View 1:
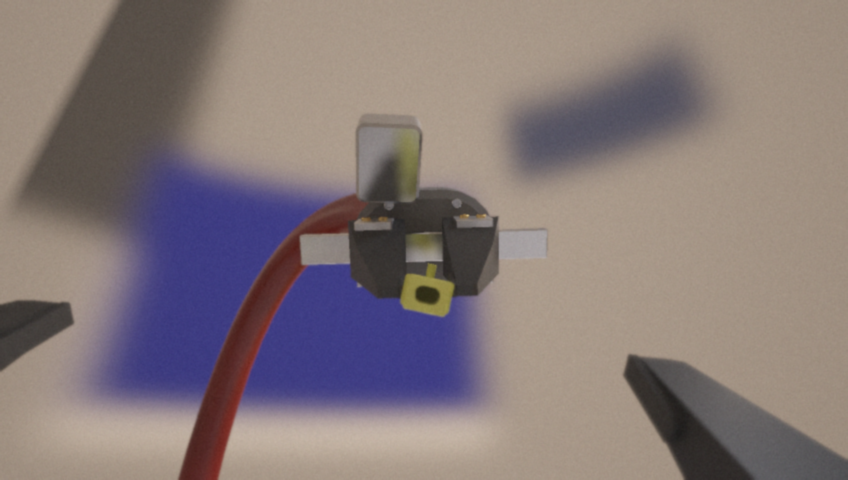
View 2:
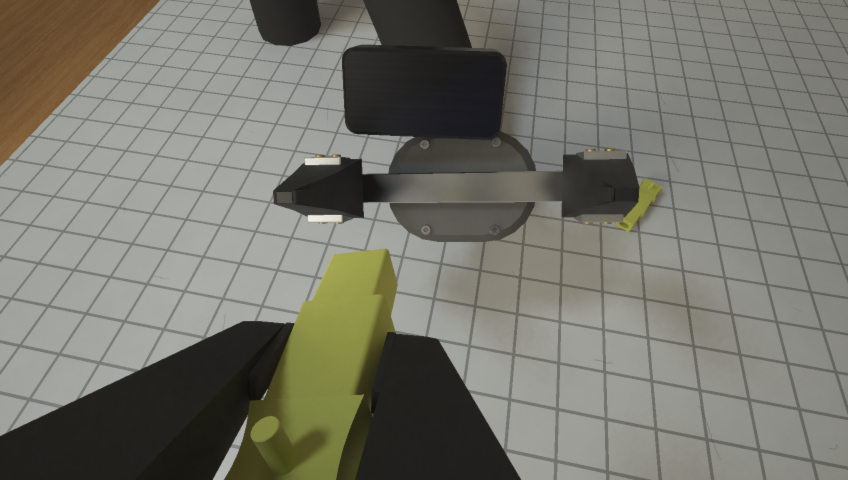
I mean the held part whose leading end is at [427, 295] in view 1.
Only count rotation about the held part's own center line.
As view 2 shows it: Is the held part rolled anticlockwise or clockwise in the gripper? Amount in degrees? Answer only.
14° anticlockwise
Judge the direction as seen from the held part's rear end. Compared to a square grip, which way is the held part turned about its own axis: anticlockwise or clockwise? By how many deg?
14° anticlockwise
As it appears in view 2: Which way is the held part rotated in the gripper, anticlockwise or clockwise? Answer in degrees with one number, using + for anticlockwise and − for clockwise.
14
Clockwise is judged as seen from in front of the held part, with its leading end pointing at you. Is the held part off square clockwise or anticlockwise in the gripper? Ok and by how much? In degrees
14° clockwise
